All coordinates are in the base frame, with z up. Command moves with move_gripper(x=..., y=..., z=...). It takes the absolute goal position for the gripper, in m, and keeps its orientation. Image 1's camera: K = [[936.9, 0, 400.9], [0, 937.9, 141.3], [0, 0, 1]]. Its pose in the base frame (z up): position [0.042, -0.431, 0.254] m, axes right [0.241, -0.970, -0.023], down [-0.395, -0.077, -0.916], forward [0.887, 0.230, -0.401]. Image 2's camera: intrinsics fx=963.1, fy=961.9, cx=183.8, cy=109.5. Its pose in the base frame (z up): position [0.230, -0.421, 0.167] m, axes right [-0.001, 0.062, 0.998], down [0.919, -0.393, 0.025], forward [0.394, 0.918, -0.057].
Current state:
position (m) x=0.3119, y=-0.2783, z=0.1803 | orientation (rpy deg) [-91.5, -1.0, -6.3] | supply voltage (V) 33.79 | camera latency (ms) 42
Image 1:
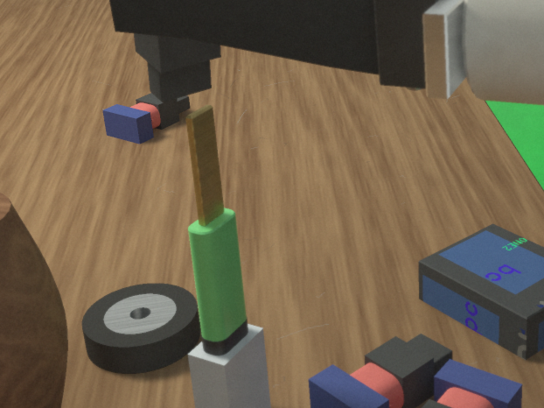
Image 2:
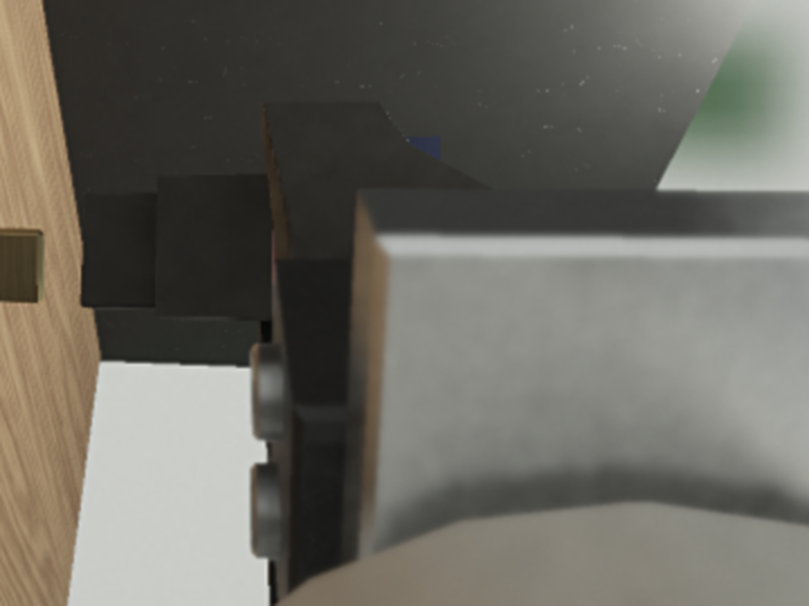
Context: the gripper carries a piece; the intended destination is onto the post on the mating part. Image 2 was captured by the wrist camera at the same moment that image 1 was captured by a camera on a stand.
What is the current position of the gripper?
x=0.3119, y=-0.2783, z=0.1803
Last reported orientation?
[-91.5, -1.0, -6.3]
